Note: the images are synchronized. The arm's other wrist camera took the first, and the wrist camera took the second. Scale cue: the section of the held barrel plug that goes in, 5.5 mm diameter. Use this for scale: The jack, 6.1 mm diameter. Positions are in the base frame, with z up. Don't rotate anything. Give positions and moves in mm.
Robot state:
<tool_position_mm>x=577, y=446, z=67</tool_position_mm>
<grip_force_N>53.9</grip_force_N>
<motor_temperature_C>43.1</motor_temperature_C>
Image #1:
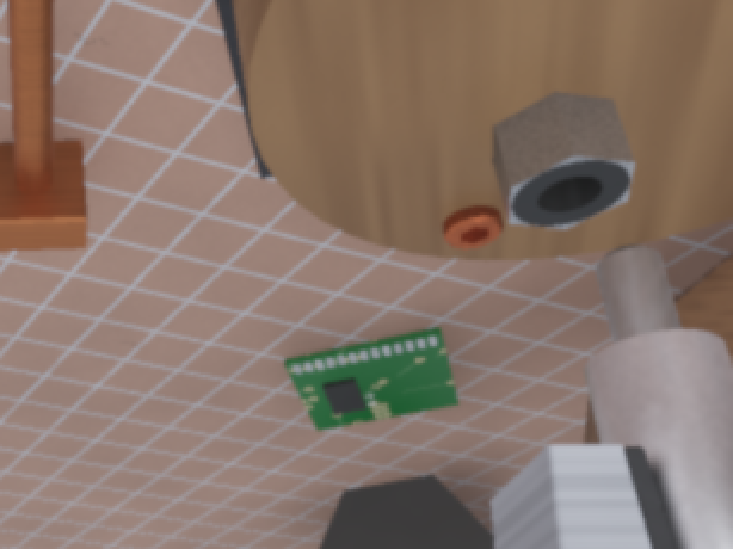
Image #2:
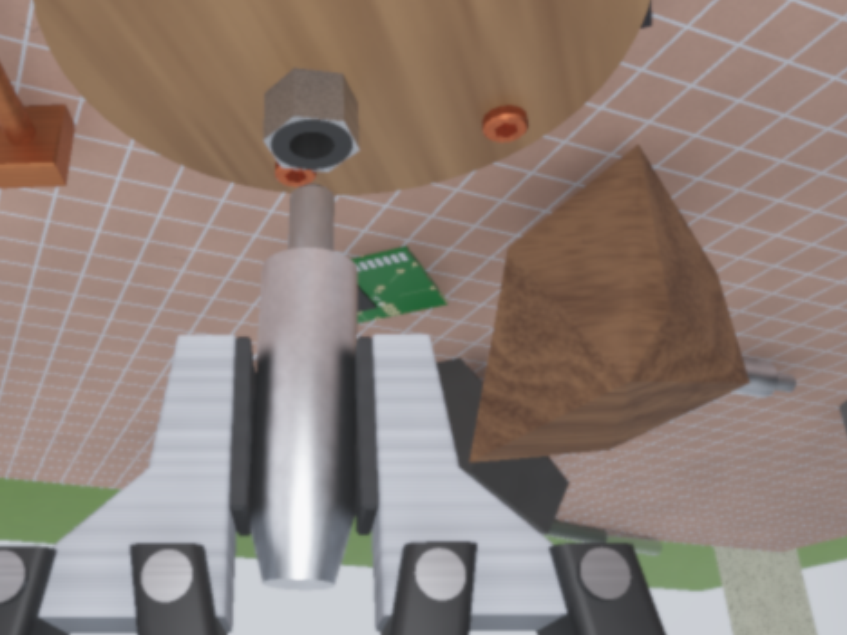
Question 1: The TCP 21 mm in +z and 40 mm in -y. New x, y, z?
x=577, y=406, z=88

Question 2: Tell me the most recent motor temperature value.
43.1 C
